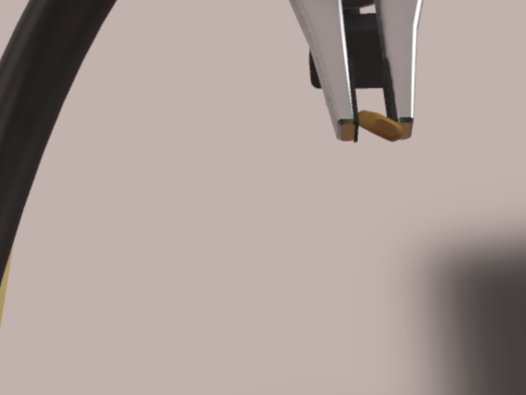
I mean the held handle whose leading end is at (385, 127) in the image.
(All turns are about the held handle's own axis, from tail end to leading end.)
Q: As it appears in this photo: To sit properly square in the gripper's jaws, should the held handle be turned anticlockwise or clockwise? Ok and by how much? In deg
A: Anticlockwise, 29.6 degrees
